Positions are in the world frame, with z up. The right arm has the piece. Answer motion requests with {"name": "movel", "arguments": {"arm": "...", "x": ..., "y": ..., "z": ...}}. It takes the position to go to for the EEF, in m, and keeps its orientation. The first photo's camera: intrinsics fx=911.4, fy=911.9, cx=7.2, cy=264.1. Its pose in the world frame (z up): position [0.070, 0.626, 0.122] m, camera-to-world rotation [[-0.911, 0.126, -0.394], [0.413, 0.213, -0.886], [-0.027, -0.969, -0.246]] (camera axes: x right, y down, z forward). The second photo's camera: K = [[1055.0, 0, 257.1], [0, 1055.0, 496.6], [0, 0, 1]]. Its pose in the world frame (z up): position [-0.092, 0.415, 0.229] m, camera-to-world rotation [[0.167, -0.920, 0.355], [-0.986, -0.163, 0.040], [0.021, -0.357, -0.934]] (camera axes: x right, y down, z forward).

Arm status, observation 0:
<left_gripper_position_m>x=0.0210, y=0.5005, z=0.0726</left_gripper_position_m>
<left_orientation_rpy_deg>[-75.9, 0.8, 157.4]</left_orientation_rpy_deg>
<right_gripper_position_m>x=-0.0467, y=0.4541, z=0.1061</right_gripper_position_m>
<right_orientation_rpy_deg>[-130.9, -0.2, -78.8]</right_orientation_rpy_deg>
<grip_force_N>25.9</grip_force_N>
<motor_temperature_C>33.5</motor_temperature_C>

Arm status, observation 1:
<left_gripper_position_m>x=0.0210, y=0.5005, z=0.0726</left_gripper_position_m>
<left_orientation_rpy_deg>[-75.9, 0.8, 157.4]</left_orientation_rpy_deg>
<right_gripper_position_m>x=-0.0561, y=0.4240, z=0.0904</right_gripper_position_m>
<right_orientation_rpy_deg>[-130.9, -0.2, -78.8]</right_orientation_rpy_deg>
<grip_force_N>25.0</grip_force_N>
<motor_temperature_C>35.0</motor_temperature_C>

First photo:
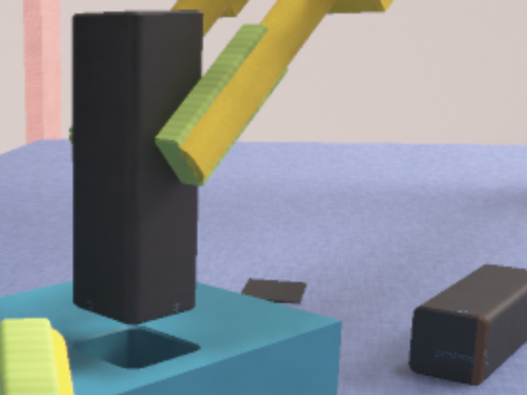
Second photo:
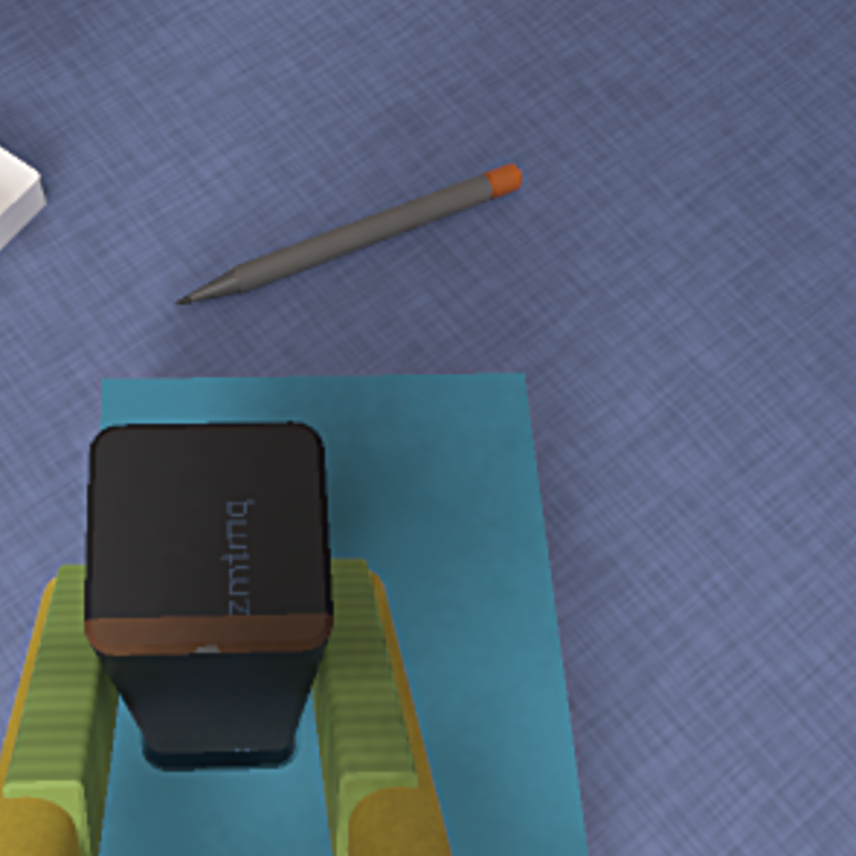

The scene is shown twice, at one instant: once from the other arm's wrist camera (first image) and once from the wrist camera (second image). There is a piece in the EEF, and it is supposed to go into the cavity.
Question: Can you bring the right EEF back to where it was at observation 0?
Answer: {"name": "movel", "arguments": {"arm": "right", "x": -0.0467, "y": 0.4541, "z": 0.1061}}
